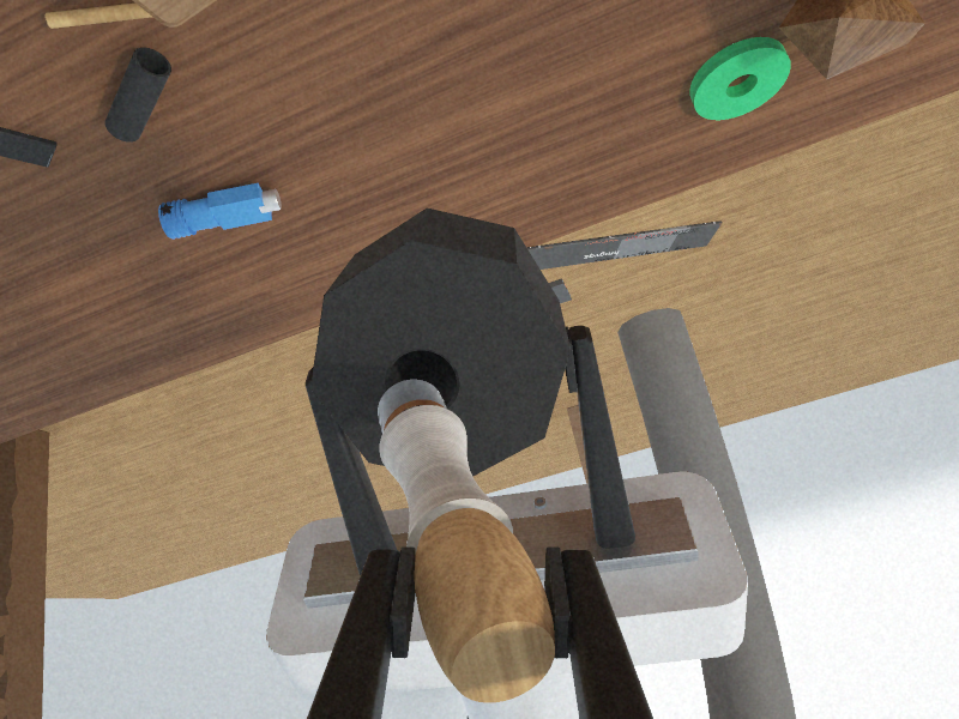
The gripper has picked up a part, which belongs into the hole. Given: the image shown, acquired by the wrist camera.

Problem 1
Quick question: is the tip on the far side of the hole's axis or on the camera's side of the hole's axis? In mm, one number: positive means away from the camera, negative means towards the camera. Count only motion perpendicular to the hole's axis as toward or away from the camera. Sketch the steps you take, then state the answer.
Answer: Tip at (410, 407), hole at (422, 383)
Gap along the axis ≈ 6.9 mm
Pushed straight in, it lands at (413, 395)
Its miss has a component of 14.2 px away from the camera
Scale that way ≈ 3.54 px/mm
Offset = 14.2 / 3.54 = 4.0 mm
Answer: 4.0
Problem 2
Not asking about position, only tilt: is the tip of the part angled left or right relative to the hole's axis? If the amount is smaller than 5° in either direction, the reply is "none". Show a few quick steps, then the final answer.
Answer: Tip at (410, 407)
50 mm back along its center line: (456, 532)
If it were straight, that would be at (378, 529)
The difference has a component of 76.2 px right
At about 5.41 px/mm, that's 76.2 / 5.41 = 14.1 mm
Its tail end leans asin(14.1 / 50) = 16° that way, so its tip points left
Answer: left
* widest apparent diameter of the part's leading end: 63 px
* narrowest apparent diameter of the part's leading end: 54 px
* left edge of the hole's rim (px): (388, 375)
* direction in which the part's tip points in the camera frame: [-0.25, -0.40, 0.88]
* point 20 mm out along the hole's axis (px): (413, 419)
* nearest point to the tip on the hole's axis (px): (419, 395)
